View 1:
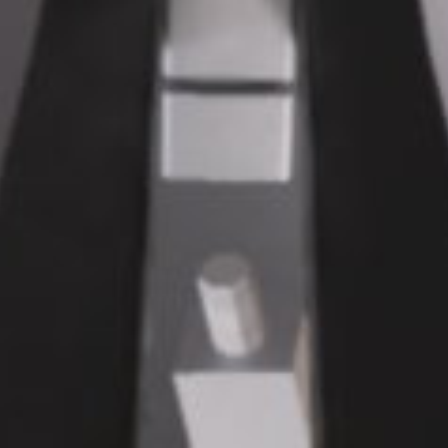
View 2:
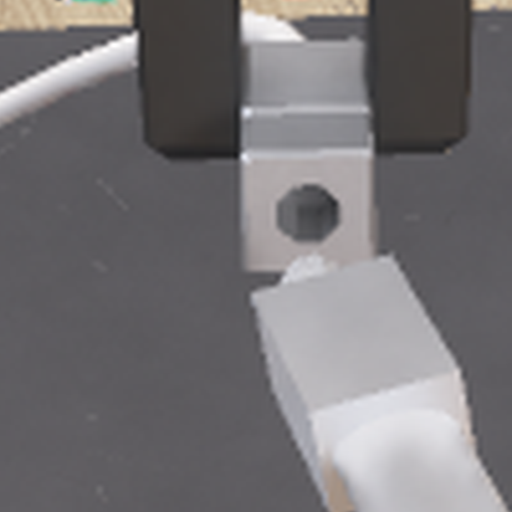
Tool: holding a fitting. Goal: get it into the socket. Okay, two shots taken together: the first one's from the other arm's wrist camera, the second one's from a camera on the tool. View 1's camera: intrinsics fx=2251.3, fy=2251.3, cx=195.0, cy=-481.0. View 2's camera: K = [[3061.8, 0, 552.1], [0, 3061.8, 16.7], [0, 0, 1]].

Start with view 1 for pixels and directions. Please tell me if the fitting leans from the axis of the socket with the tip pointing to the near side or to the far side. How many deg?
near side, 0.7°

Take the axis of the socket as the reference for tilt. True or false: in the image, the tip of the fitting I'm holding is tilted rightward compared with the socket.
False

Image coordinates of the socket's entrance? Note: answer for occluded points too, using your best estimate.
(226, 142)

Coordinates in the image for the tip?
(224, 270)

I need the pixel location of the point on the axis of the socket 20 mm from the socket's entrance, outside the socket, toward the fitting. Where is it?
(221, 362)

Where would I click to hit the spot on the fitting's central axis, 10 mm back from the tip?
(248, 374)

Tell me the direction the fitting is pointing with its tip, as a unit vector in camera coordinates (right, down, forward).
[-0.19, -0.91, -0.38]

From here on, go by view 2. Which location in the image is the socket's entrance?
(308, 214)

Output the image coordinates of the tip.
(310, 281)

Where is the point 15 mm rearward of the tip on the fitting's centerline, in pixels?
(363, 382)

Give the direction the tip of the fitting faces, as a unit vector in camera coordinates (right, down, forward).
[-0.28, -0.32, 0.90]

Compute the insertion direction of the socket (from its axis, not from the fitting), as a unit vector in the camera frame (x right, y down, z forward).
[-0.08, -0.33, 0.94]

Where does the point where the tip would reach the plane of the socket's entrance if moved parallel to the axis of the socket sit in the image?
(309, 213)

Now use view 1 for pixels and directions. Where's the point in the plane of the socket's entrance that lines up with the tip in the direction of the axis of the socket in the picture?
(227, 143)
